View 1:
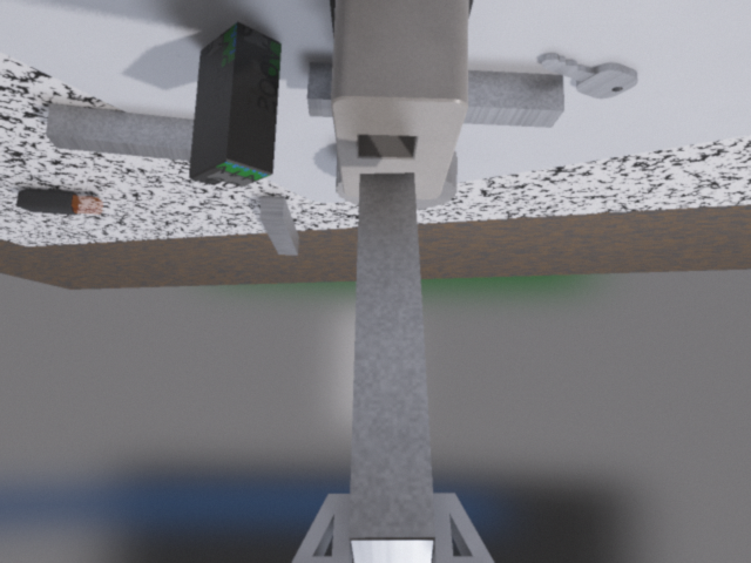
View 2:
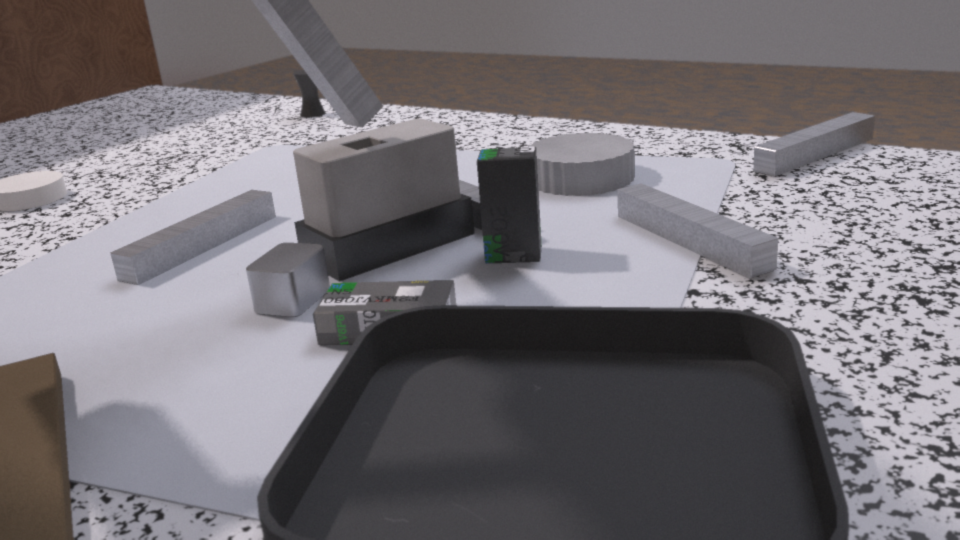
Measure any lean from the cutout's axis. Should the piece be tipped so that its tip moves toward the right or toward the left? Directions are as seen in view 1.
Its tip should move toward the right.
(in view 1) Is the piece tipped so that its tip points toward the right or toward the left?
Its tip points toward the left.
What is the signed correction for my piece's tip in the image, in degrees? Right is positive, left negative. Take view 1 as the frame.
2°
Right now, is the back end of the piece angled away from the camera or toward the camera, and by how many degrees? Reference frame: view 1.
Toward the camera, 30 degrees
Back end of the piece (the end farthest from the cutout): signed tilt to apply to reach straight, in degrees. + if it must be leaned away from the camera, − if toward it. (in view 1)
30°
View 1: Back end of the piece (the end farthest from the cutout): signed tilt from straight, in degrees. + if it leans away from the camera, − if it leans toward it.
-30°
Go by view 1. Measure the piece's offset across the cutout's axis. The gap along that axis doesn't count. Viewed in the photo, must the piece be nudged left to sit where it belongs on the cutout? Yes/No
Yes
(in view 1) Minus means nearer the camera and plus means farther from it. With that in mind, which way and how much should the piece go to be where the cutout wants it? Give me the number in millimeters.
-2.8 mm
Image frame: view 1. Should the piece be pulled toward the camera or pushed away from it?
pulled
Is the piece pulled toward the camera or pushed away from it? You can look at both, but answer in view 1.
pushed
